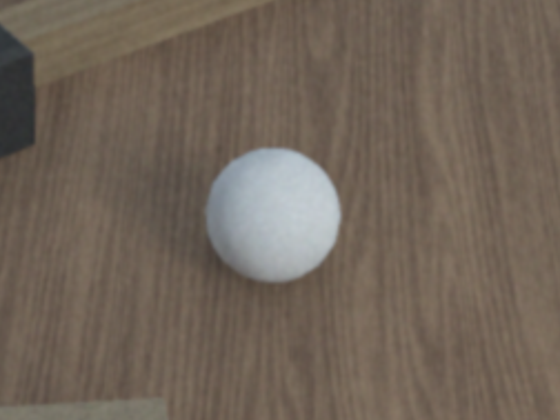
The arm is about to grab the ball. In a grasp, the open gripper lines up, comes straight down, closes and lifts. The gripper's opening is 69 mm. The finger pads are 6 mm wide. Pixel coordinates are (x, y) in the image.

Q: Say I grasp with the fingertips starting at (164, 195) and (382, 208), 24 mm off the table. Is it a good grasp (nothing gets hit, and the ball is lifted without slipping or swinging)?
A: Yes.
